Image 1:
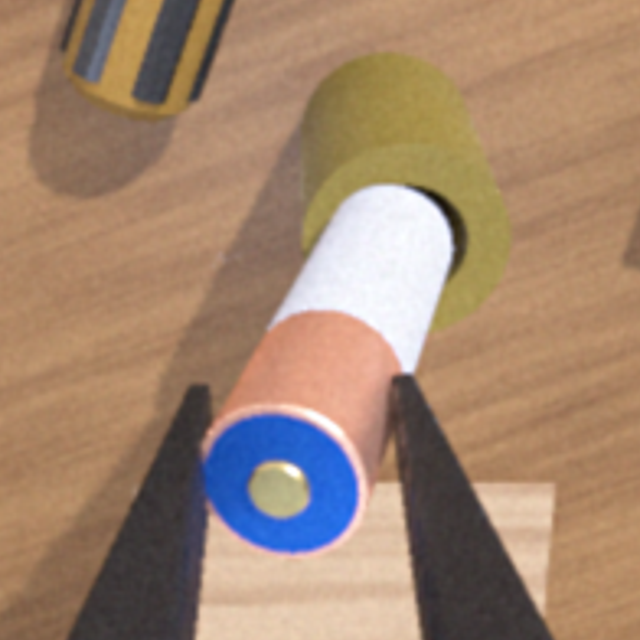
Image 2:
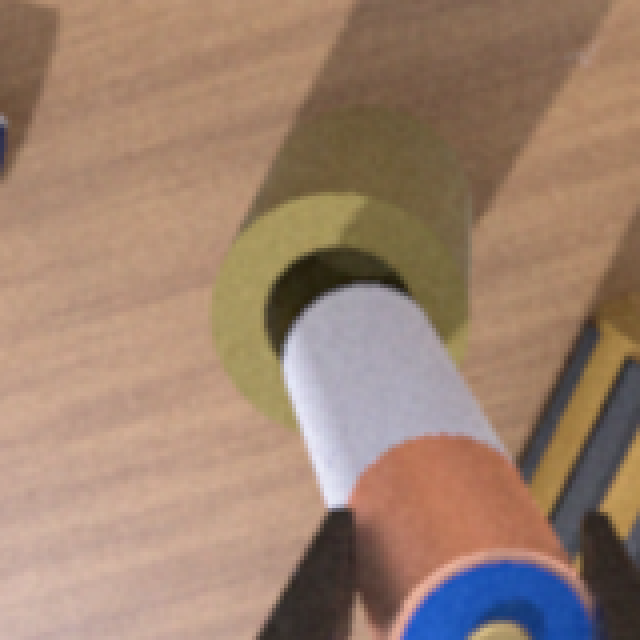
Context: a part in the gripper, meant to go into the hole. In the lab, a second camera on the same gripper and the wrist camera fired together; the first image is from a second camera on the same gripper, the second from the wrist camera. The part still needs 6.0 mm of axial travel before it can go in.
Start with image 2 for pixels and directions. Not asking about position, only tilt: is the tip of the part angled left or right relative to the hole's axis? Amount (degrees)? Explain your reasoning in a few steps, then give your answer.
Tip at [360, 357]
50 mm back along its center line: [454, 563]
If it were straight, that would be at [322, 557]
The difference has a component of 131.1 px right
At about 11.08 px/mm, that's 131.1 / 11.08 = 11.8 mm
Its rear end leans asin(11.8 / 50) = 14° that way, so its tip points left
Final answer: 14° left
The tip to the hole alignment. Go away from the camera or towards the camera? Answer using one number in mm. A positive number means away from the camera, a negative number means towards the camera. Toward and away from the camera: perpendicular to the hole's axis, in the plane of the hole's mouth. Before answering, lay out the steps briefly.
Image 2: tip at [360, 357], hole at [340, 319]
Image 1: tip at [390, 243], hole at [406, 242]
Let g be the gap along the axis, d the offset away from image 2's camera, and s the offset to the right in image 2
s ≈ 3.4 mm
In image 2 it looks 3.8 mm out along the axis: 0.34 g + 0.94 d - 0.02 s = 3.8
In image 1 it looks -0.4 mm out along the axis: 0.41 g - 0.85 d - 0.32 s = -0.4
Solving: g = 5.8 mm, d = 2.0 mm
Final answer: -2.0
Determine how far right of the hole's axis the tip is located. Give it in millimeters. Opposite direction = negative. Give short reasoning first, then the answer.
Tip at [360, 357], hole at [340, 319]
Gap along the axis ≈ 6.0 mm
Pushed straight in, it lands at [363, 339]
Its miss has a component of 27.6 px right
Scale that way ≈ 8.19 px/mm
Offset = 27.6 / 8.19 = 3.4 mm
Final answer: 3.4
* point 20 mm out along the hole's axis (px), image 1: [418, 300]
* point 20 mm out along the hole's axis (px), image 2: [325, 380]
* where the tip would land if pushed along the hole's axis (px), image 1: [387, 227]
